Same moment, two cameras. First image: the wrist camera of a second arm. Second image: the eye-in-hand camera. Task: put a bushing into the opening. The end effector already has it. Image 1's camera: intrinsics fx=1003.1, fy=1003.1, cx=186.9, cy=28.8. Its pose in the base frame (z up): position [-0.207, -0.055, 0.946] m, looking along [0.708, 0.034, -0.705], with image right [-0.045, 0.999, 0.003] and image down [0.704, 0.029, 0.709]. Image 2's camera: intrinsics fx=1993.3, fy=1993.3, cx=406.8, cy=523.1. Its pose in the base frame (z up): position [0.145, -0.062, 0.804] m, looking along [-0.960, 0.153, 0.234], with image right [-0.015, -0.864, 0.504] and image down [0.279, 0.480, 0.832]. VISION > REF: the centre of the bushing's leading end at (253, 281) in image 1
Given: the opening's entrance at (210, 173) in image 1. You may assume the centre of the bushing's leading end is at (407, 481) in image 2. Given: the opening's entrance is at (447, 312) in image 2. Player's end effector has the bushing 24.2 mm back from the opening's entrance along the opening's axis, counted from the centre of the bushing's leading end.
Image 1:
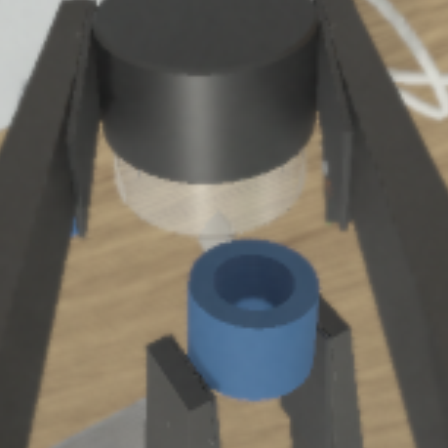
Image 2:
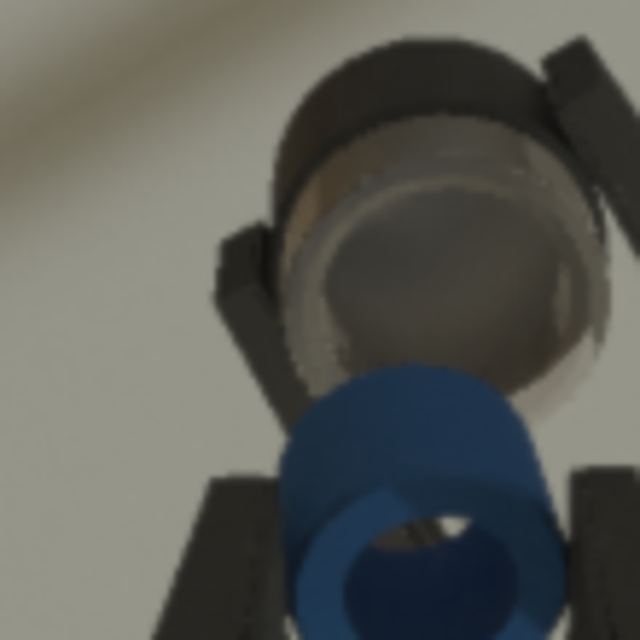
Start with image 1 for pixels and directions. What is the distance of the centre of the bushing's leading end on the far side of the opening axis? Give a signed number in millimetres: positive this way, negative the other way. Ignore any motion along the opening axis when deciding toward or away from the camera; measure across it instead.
-2.4

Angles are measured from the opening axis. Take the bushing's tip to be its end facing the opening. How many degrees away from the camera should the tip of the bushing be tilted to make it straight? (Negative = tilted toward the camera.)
-3°

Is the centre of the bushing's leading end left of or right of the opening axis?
Right

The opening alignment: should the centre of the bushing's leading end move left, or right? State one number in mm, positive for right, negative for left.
-7.6

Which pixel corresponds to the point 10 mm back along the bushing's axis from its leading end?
(251, 320)

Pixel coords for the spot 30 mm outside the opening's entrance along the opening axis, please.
(214, 294)

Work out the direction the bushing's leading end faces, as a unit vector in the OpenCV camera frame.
[0.01, -0.89, -0.46]

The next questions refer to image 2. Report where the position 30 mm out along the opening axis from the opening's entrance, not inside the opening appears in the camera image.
(467, 455)

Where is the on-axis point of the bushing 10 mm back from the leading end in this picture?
(419, 538)

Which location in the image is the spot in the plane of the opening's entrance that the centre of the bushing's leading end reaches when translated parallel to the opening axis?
(396, 365)

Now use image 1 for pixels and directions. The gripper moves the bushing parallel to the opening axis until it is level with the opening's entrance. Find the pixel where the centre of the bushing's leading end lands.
(253, 181)
